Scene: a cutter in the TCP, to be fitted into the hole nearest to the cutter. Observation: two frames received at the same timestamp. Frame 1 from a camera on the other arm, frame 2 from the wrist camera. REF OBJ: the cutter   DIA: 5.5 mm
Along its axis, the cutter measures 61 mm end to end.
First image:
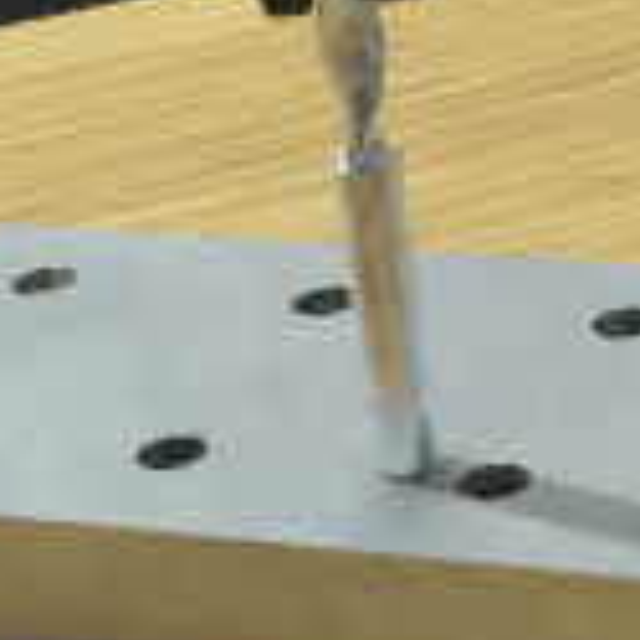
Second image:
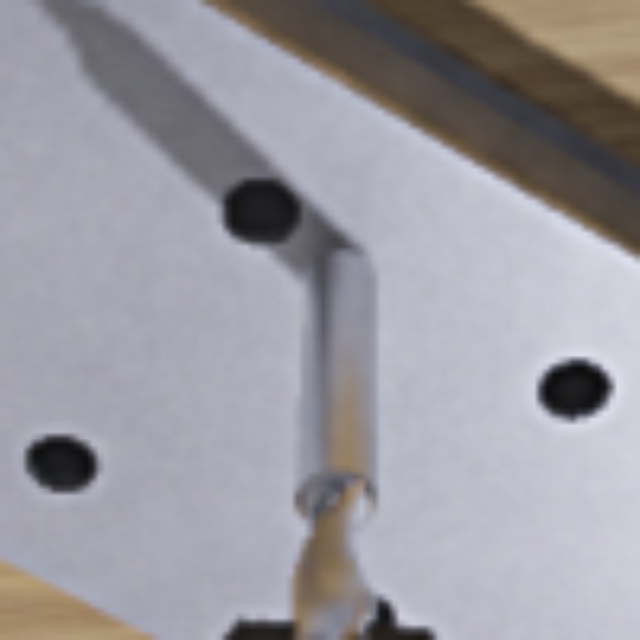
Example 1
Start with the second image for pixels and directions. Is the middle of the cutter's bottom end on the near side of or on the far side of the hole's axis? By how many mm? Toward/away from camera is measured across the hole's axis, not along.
far side, 5.4 mm
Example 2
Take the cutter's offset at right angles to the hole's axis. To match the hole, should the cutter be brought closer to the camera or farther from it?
Closer
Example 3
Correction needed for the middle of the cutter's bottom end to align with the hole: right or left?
left
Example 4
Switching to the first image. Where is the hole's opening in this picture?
[494, 481]
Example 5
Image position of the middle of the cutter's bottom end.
[409, 464]
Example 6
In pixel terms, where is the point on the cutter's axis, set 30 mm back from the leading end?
[361, 122]
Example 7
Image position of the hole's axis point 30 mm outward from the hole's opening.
[449, 136]
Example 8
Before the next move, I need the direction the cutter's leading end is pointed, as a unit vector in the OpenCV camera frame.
[0.08, 0.92, 0.39]
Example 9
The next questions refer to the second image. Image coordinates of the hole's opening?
[260, 212]
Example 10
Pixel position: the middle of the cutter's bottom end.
[340, 276]
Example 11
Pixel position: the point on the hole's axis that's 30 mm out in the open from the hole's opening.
[241, 461]
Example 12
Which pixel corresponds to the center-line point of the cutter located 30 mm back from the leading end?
[335, 531]
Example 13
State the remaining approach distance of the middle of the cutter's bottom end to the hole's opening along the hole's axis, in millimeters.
0.1 mm
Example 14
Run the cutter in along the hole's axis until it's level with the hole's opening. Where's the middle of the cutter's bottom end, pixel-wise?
[340, 275]
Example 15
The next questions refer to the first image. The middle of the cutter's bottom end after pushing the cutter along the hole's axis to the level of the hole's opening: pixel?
[409, 465]
